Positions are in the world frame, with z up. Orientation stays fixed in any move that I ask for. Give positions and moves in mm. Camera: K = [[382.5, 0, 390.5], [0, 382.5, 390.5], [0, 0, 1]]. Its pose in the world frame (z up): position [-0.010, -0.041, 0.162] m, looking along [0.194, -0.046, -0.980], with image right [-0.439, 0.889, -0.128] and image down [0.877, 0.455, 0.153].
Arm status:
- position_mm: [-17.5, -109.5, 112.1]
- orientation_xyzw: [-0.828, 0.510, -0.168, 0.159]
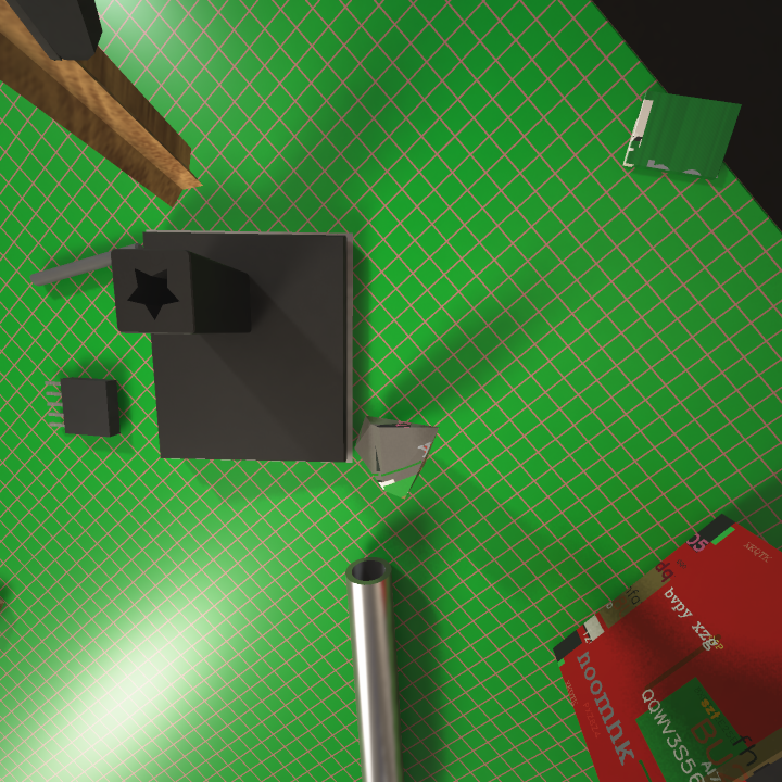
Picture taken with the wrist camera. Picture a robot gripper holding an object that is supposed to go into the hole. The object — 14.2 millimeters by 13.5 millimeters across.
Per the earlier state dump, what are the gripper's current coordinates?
[-17.5, -109.5, 112.1]
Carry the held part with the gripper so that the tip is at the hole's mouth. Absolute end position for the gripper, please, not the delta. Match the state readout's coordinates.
[13.7, -117.9, 95.6]
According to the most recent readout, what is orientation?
[-0.828, 0.510, -0.168, 0.159]
